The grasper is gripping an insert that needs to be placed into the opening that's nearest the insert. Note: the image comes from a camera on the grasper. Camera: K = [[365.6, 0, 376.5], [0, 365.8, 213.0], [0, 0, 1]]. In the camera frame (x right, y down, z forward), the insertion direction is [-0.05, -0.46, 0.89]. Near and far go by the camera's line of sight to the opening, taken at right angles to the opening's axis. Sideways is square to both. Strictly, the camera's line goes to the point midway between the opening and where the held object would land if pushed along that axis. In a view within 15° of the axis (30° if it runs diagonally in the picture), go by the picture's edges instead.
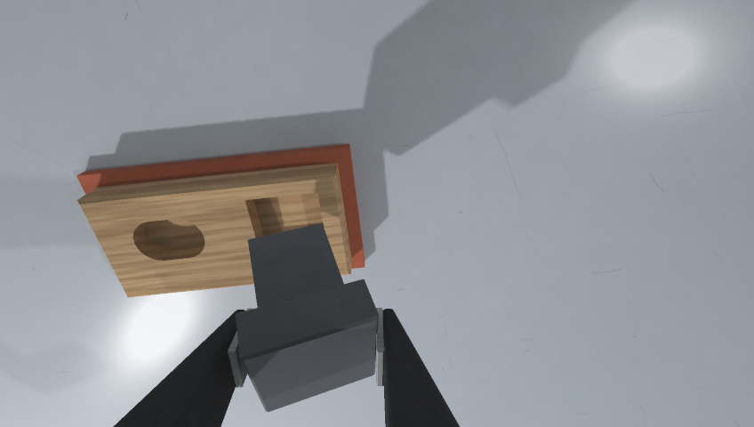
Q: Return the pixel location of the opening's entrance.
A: (288, 227)
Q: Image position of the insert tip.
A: (290, 255)
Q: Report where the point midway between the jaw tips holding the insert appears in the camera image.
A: (316, 324)
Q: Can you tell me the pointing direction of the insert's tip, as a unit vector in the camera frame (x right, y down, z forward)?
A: [-0.34, -0.65, 0.68]
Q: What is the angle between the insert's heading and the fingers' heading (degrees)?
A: 26°
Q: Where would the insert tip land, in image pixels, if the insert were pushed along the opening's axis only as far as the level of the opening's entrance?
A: (298, 229)
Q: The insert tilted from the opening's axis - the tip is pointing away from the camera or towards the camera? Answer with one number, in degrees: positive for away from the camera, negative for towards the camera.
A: -9
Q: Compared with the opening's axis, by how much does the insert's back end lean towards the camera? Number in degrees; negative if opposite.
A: -9
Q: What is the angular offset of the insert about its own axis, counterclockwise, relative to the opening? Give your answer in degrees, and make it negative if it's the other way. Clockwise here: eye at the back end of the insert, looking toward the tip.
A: -4
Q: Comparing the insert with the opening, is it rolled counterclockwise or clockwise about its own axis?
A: Clockwise
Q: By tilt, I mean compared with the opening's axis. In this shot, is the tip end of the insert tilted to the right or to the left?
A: It's tilted to the left.
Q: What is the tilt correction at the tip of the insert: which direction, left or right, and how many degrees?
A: Right, 22°
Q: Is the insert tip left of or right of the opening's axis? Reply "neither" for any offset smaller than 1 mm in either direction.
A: Right
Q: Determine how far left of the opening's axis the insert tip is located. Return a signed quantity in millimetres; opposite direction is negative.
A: -4.5
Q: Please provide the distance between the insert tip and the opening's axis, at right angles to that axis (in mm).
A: 4.6 mm
